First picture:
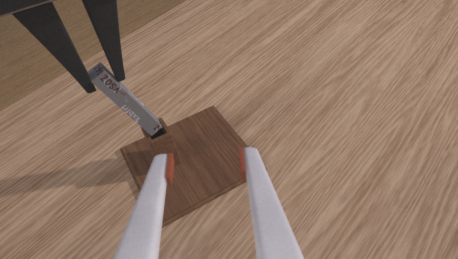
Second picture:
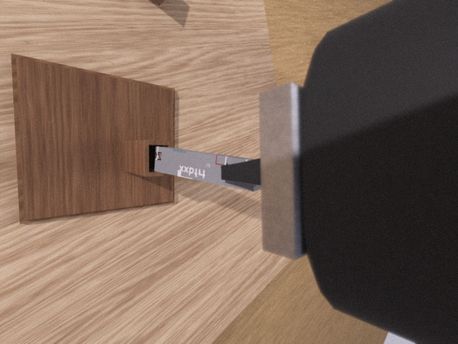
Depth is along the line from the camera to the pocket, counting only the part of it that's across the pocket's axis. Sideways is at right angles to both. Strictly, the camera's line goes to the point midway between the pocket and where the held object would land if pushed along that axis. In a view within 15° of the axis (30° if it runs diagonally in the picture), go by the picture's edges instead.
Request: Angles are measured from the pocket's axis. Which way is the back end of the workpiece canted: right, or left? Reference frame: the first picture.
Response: It's canted left.
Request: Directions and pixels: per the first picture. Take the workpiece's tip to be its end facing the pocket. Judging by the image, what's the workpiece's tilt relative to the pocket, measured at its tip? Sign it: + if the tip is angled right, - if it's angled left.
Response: 20°
